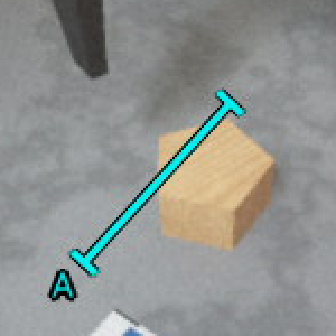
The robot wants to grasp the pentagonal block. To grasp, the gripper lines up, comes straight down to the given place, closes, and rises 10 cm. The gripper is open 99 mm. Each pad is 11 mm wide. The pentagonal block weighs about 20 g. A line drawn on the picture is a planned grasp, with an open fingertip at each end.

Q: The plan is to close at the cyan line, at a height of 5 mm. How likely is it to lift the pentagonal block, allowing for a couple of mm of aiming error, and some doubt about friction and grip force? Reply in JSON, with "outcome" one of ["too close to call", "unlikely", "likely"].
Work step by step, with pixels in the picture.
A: Open fingertips: (84, 262) and (230, 103)
Way in: clear.
The fingers overlap it by 20 mm from their tips.
They meet a corner or a slope.
That's too steep for friction to hold.
Answer: {"outcome": "unlikely"}
